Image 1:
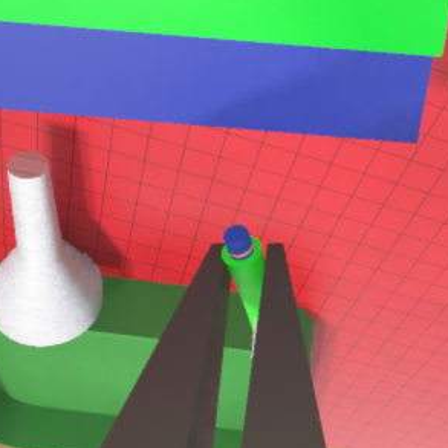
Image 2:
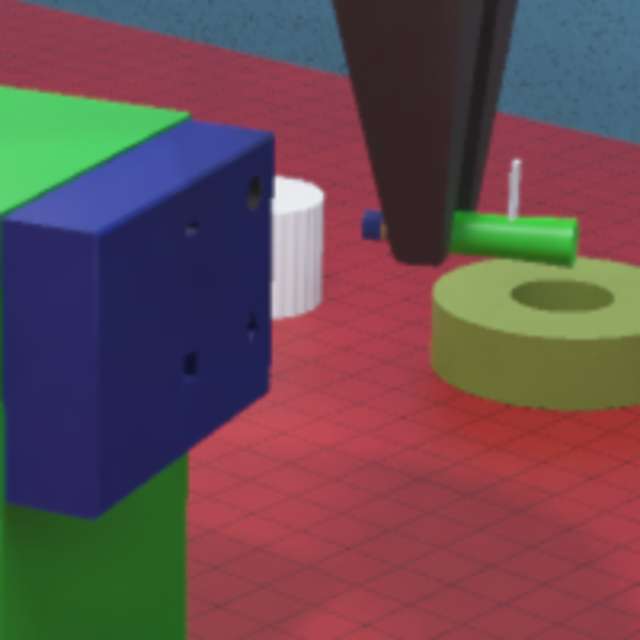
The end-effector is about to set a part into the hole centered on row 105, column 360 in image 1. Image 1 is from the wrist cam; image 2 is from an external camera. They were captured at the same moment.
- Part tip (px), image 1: (235, 234)
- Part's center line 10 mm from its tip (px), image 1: (248, 269)
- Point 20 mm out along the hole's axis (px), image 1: (351, 198)
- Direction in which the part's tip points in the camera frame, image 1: [-0.14, -0.67, -0.73]
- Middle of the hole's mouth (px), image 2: (254, 192)
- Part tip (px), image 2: (364, 224)
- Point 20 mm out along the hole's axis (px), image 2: (371, 210)
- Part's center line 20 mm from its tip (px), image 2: (497, 236)
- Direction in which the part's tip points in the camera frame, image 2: [-0.96, -0.10, 0.26]
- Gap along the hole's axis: 27.2 mm
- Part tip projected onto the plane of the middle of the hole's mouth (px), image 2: (200, 199)
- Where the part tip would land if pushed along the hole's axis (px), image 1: (223, 112)
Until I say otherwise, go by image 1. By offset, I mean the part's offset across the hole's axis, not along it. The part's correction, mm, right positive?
19.8 mm
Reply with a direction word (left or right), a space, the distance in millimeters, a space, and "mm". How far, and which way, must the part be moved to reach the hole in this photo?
right 19.8 mm
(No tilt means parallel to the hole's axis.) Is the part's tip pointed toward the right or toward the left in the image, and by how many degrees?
Toward the left, 10.3°
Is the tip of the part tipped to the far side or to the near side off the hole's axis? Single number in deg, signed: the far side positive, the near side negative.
+1.2
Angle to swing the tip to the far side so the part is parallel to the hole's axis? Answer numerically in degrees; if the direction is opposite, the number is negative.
-1.2
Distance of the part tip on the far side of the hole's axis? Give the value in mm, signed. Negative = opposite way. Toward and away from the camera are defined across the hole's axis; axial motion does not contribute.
-1.8
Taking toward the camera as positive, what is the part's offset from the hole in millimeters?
1.8 mm
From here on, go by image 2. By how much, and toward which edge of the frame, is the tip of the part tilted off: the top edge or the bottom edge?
3.3° toward the bottom edge
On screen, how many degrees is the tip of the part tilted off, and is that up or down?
3.3°, down
